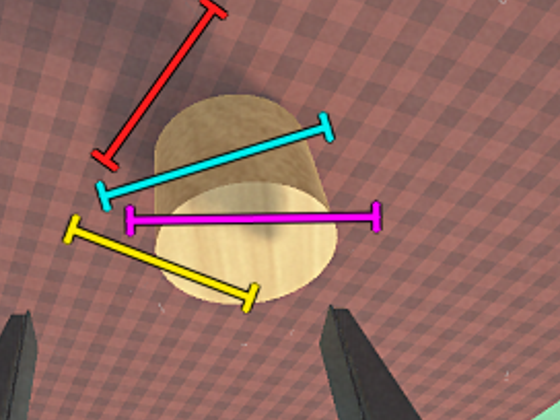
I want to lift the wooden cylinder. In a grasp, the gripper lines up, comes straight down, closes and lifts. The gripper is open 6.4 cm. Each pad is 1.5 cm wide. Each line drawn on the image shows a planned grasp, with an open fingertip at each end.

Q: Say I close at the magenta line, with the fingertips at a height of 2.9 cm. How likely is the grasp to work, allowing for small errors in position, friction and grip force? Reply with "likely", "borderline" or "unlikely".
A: likely
